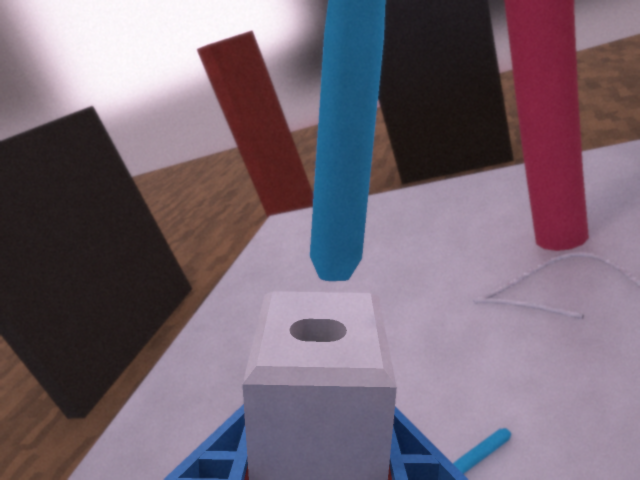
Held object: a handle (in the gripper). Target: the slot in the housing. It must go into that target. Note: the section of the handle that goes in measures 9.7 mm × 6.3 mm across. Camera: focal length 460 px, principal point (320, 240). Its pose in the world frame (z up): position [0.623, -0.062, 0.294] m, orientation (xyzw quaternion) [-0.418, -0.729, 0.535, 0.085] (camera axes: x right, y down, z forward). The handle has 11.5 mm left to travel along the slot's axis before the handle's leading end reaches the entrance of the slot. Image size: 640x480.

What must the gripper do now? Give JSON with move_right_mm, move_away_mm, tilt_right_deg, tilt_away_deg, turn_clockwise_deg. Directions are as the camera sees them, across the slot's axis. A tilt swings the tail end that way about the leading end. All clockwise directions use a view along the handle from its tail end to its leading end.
{"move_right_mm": -2.9, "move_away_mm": -0.1, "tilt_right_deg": -3, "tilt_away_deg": -8, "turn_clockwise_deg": 14}
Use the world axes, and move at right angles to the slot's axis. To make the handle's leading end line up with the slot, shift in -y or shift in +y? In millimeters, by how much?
2 mm -y
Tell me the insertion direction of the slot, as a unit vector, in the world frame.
[0.26, -0.22, -0.94]
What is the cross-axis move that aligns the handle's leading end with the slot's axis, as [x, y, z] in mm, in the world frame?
[1.9, -1.9, 1.0]
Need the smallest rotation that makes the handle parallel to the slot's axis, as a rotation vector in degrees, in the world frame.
[-3, 8, -2]
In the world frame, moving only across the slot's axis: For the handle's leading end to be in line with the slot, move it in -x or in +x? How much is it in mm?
2 mm +x
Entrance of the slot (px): (318, 329)
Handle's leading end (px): (334, 277)
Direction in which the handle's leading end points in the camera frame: [-0.07, 0.96, 0.27]
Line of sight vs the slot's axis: 56°
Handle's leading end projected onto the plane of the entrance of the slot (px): (332, 329)
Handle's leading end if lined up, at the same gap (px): (318, 277)
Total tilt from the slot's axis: 8°
